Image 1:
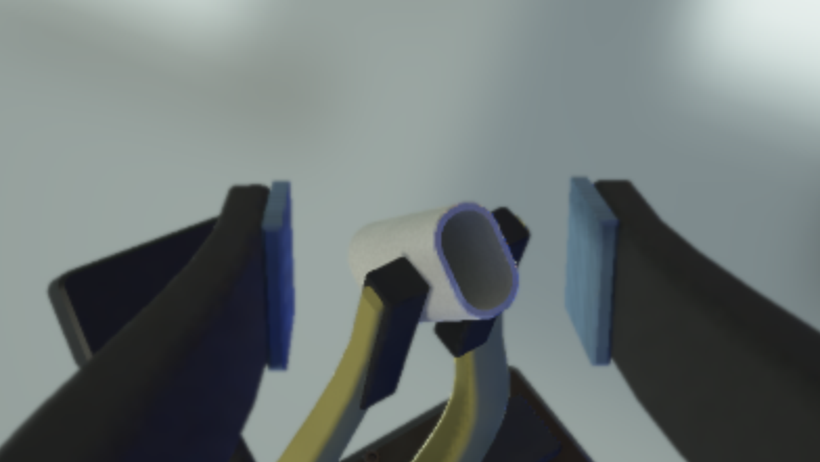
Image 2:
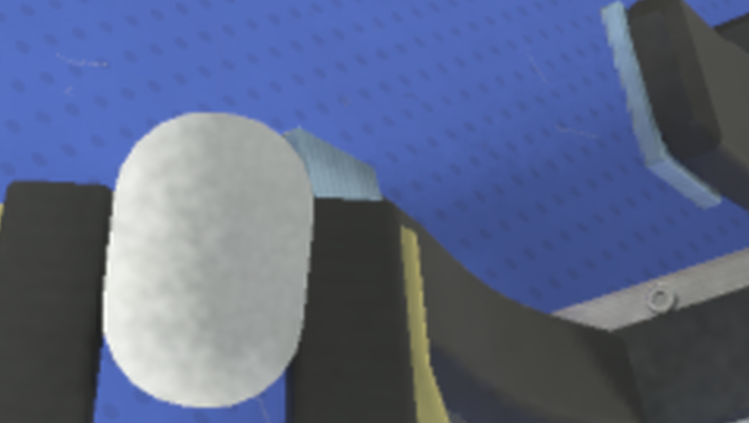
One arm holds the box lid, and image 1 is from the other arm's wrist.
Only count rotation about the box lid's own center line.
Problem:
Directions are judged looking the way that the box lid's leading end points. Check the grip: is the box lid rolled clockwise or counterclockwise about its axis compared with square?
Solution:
Clockwise
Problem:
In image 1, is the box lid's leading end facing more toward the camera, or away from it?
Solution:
Toward
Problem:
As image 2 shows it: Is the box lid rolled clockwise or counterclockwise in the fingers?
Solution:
Clockwise
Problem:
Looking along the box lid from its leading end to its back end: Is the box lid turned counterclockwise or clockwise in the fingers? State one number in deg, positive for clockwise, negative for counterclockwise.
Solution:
-2
